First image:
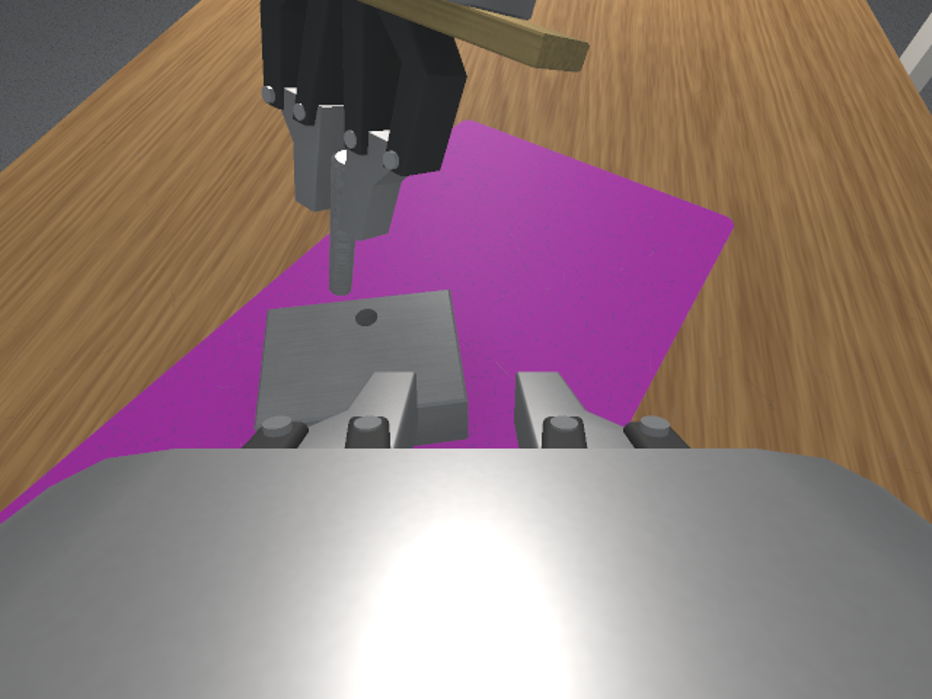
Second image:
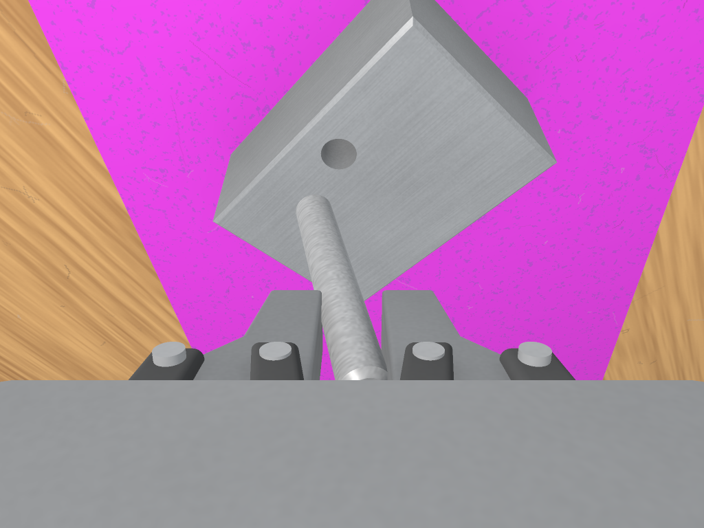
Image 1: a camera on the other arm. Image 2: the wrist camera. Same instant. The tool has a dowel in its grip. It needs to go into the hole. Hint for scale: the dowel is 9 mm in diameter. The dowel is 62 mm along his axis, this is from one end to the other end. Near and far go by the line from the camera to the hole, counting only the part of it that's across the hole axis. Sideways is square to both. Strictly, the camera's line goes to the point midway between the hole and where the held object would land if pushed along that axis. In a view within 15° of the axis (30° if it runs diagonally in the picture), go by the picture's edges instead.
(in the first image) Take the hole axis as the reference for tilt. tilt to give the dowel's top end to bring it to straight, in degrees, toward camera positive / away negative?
-5°
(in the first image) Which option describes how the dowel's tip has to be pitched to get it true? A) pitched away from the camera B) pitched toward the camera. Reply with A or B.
B
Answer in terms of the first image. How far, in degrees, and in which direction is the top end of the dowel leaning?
13° to the right
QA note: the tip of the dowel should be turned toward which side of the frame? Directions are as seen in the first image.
Right
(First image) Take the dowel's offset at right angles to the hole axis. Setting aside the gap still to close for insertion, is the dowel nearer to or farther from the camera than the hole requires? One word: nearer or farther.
farther
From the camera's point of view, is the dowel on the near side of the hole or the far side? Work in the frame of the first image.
The far side.
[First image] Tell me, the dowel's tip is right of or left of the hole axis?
Left
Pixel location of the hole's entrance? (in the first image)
(366, 317)
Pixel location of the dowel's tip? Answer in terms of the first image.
(340, 289)
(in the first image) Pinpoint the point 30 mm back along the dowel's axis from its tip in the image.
(342, 235)
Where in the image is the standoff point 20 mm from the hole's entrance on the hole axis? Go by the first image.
(357, 287)
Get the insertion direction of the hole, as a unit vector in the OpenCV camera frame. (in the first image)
[0.01, 0.55, 0.83]
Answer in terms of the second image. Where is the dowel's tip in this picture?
(313, 208)
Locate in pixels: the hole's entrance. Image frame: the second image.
(338, 154)
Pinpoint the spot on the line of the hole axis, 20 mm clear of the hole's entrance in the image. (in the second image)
(337, 199)
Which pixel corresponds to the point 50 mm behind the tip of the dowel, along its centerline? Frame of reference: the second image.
(351, 341)
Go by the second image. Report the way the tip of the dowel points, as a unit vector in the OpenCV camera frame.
[-0.19, -0.56, 0.81]
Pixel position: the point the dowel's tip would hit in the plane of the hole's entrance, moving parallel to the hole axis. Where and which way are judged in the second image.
(316, 167)
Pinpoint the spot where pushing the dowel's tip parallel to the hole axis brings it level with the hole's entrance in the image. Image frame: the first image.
(349, 316)
